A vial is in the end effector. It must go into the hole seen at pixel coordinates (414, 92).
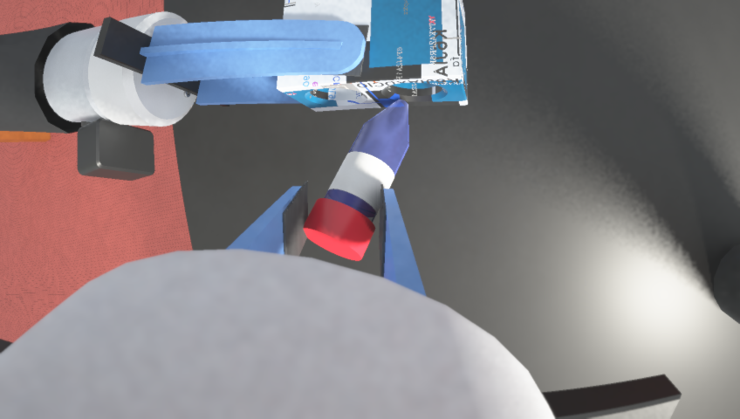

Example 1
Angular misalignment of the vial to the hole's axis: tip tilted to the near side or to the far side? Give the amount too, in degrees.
far side, 21 degrees
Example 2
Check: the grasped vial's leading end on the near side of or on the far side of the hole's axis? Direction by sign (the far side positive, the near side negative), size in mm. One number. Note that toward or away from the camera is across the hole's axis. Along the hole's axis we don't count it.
11.1
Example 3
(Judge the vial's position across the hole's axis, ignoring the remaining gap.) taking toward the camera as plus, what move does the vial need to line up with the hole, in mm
+11.1 mm
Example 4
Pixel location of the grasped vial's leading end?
(402, 103)
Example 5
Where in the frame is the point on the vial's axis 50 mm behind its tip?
(352, 202)
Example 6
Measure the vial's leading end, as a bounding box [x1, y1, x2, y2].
[397, 99, 408, 107]
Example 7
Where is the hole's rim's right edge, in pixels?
(442, 93)
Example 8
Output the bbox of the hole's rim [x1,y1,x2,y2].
[386, 84, 442, 100]
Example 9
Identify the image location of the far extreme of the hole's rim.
(414, 100)
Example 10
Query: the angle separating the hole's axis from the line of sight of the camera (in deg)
73 degrees
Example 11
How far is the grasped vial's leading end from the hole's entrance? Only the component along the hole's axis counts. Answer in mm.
1.4 mm
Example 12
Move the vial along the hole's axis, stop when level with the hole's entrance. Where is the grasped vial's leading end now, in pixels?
(402, 100)
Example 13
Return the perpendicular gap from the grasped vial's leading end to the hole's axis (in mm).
12.1 mm
